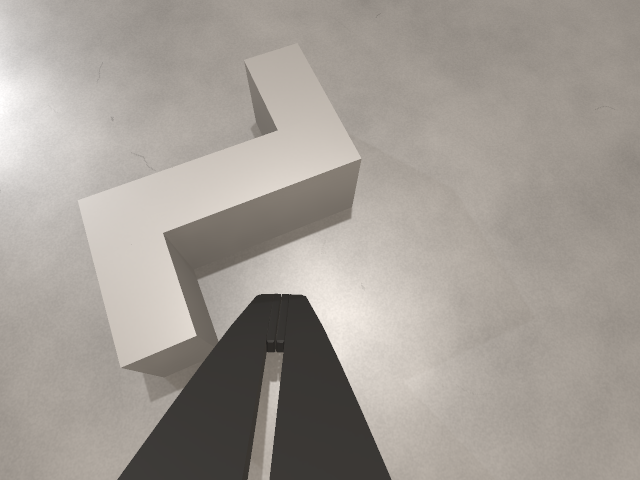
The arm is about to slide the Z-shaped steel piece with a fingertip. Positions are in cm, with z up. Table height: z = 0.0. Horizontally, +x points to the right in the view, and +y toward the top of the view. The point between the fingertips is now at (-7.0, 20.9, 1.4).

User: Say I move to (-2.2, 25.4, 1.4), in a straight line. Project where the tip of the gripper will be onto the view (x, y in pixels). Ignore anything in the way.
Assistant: (425, 172)

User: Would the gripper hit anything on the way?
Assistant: No
